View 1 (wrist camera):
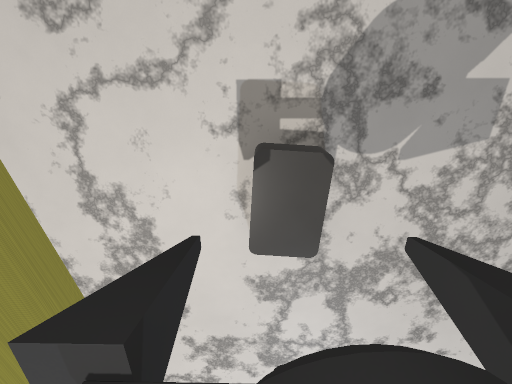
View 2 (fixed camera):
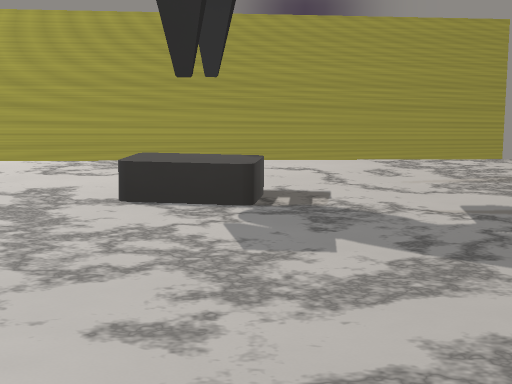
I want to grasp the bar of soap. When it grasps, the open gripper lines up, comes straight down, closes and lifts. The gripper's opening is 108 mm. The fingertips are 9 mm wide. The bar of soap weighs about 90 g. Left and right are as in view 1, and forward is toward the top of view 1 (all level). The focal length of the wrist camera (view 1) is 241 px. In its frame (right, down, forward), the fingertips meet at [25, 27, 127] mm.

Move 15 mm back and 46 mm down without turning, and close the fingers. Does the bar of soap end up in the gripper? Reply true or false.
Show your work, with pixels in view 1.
Open fingertips: [217, 224] and [366, 225]
Their height above the table: 29 mm
Way in: clear.
Between the pads: nothing. They close 5 mm short of it.
Answer: false

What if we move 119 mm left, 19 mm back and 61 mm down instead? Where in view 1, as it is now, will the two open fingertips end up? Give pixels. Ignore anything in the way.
[73, 217] and [206, 218]

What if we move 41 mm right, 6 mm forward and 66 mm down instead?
[272, 188] and [414, 188]

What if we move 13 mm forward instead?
[198, 219] and [412, 220]

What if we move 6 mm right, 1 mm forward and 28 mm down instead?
[219, 216] and [390, 217]

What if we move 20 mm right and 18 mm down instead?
[240, 225] and [422, 226]

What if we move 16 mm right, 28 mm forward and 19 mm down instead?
[232, 179] and [427, 180]

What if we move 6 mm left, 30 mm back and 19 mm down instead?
[202, 264] and [368, 265]
